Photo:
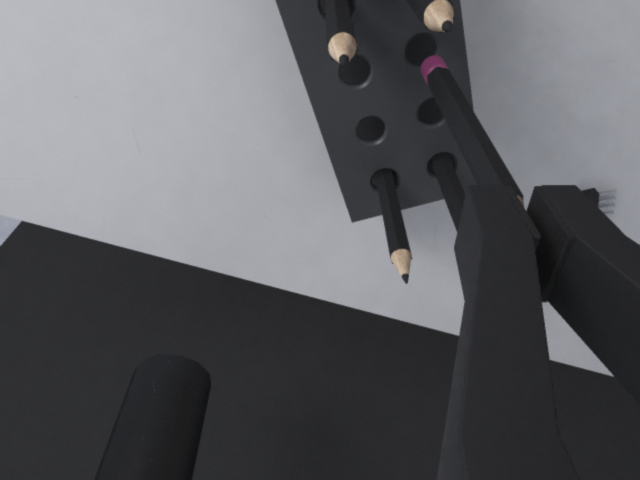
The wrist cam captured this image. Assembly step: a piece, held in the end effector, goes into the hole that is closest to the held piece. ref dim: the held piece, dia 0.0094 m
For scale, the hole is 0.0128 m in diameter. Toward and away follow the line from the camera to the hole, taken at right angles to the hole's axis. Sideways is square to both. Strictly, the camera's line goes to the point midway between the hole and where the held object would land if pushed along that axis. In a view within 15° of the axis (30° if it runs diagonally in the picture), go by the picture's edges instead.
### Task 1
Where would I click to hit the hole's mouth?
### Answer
(421, 51)
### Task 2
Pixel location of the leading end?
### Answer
(432, 66)
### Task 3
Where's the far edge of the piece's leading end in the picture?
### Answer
(436, 73)
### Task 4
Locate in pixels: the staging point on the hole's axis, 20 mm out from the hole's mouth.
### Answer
(430, 67)
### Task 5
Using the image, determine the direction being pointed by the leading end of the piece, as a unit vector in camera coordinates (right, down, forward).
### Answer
[-0.07, -0.71, 0.70]
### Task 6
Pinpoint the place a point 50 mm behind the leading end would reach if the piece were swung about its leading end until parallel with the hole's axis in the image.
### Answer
(462, 118)
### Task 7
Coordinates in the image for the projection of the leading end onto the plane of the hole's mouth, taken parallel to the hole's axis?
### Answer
(427, 58)
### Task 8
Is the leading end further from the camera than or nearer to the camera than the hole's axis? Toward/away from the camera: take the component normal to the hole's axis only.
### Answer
Further
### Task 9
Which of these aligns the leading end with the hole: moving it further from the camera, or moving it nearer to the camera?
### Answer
Nearer
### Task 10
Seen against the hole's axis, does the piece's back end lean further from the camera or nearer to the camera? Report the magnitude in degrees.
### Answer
Further, 8°
